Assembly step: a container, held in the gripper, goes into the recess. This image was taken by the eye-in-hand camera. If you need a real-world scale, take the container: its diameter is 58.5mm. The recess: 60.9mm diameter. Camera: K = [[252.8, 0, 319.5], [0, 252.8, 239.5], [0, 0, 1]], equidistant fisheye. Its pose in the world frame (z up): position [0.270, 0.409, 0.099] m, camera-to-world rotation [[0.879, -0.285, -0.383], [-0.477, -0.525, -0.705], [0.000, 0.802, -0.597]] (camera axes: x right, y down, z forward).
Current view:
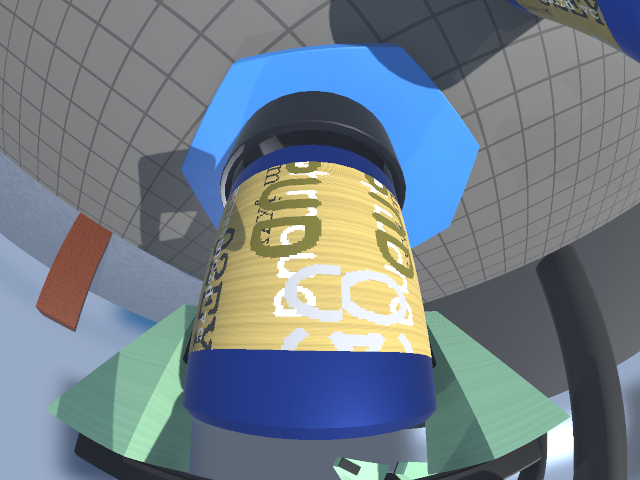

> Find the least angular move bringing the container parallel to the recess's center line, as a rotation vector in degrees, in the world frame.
[0, 0, 0]

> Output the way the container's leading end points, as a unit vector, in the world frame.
[0.00, 0.00, -1.00]

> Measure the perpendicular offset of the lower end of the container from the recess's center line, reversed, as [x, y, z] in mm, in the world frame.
[-0.9, -1.0, 0.0]

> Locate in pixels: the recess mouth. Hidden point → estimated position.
(312, 206)

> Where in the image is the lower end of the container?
(312, 213)

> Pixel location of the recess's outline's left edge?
(232, 205)

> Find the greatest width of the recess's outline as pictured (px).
164

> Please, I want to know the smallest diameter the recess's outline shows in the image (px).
119

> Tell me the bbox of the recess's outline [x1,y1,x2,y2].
[230, 133, 394, 252]

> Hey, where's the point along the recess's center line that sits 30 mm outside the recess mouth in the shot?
(310, 279)

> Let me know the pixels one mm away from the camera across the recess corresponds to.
1.9

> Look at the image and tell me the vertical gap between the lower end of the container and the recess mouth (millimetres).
4.8

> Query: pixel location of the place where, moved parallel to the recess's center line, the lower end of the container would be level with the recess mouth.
(313, 203)
